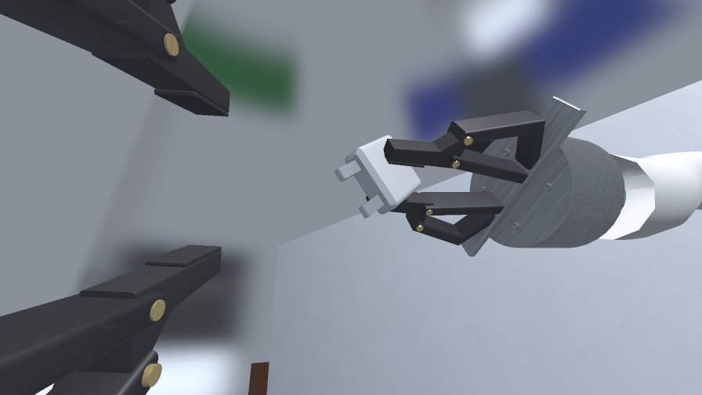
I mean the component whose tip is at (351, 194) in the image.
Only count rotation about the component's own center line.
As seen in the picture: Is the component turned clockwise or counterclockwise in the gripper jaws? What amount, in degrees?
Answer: Clockwise, 30 deg

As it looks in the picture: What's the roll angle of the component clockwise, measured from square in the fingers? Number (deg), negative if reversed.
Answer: 30

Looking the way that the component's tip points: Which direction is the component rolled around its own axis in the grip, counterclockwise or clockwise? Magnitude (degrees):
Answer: Counterclockwise, 30 deg
